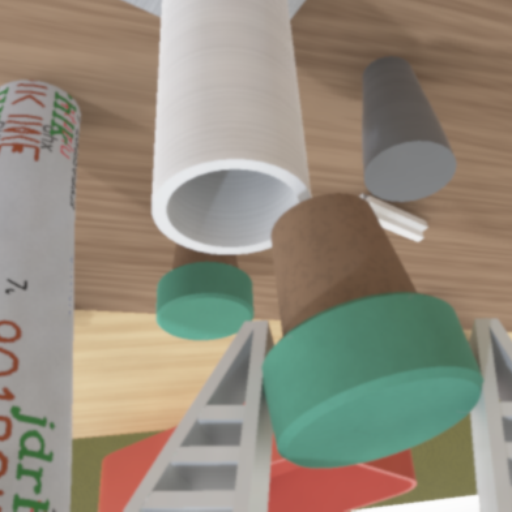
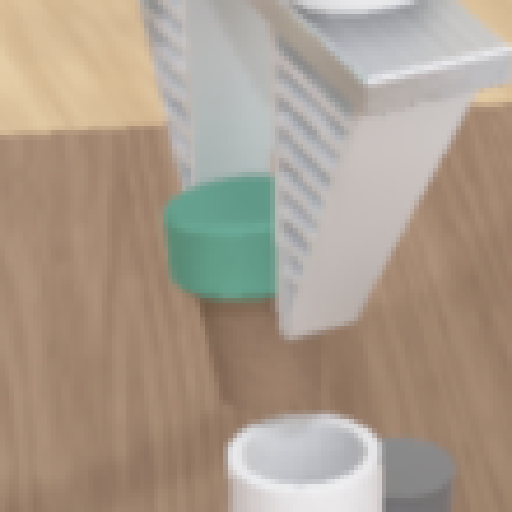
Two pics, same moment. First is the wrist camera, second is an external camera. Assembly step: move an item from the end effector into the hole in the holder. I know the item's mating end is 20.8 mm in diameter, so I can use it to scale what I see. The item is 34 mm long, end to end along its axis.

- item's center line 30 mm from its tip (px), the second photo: (252, 222)
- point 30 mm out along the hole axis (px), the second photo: (297, 290)
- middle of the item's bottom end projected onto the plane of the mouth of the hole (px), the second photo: (272, 414)
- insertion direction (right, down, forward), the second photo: [0.02, 0.83, 0.55]
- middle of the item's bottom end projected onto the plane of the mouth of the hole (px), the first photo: (320, 205)
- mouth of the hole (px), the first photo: (234, 211)
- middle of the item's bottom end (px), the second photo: (271, 390)
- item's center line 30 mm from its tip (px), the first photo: (377, 399)
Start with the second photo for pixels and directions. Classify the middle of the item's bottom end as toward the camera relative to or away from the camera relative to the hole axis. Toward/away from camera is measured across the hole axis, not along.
away
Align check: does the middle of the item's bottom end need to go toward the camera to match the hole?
yes
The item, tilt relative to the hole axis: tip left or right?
right
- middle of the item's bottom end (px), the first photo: (323, 227)
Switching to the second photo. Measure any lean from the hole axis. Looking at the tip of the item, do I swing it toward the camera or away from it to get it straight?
Away
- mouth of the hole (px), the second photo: (303, 452)
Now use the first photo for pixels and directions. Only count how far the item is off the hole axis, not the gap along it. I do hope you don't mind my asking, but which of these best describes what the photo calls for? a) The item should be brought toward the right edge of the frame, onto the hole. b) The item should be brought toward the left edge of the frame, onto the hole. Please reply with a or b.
b
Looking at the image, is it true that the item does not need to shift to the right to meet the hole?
Yes
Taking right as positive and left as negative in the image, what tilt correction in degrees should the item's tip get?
8°
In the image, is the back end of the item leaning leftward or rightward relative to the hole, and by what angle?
Rightward, 8°
